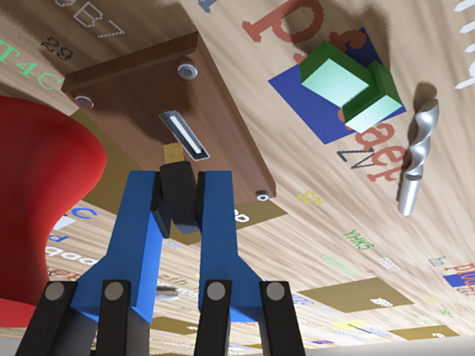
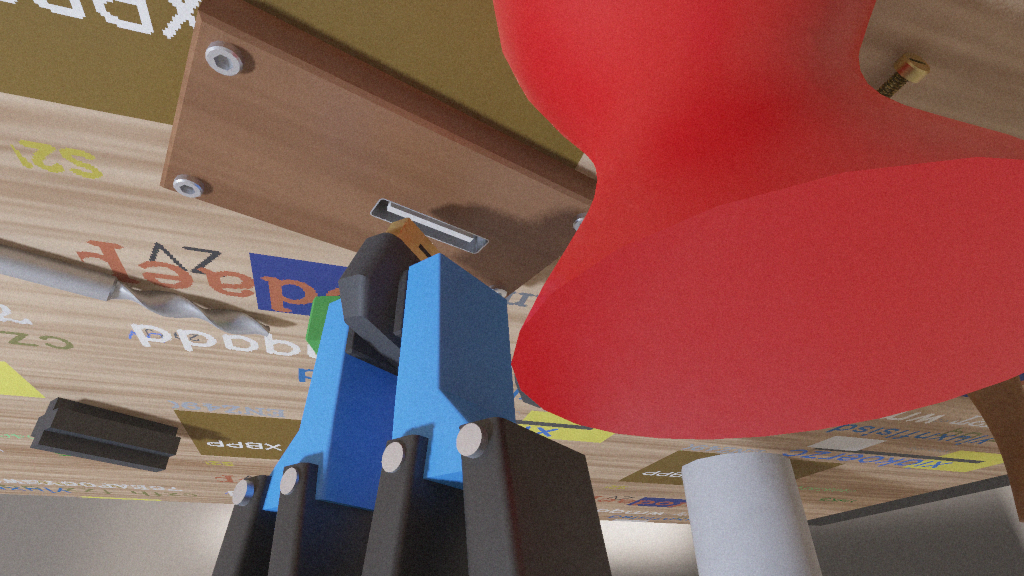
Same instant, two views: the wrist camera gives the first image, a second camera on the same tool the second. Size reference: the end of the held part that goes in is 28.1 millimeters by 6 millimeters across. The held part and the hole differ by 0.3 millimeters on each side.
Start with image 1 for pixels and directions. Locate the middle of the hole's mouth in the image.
[186, 137]
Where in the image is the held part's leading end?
[177, 158]
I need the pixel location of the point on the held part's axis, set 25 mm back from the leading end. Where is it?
[188, 226]
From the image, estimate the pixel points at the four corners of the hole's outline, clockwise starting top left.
[158, 114], [175, 110], [209, 157], [194, 160]
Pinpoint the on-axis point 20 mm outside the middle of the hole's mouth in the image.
[181, 182]
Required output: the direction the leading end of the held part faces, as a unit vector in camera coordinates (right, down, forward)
[-0.20, -0.94, 0.28]
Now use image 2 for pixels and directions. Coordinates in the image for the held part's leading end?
[439, 262]
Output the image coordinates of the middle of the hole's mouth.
[431, 227]
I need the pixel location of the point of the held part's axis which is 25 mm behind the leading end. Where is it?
[392, 351]
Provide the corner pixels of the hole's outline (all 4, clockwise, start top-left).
[381, 198], [489, 240], [475, 253], [370, 214]
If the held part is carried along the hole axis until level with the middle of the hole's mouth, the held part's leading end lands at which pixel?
[441, 227]
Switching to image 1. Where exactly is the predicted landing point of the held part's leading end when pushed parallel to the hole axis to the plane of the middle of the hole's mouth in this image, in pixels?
[180, 135]
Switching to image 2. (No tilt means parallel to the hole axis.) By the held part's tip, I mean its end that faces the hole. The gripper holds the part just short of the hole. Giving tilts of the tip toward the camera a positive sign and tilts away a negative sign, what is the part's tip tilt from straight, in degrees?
-3°
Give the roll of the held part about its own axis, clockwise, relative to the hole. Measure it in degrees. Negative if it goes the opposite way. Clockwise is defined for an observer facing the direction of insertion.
20
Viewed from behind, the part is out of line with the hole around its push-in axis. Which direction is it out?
Clockwise
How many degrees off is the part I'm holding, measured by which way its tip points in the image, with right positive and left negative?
20°
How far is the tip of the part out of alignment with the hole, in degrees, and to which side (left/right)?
20 degrees, right
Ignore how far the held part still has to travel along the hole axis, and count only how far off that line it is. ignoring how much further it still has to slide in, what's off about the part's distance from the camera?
it's too close
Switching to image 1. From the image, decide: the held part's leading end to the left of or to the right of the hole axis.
left
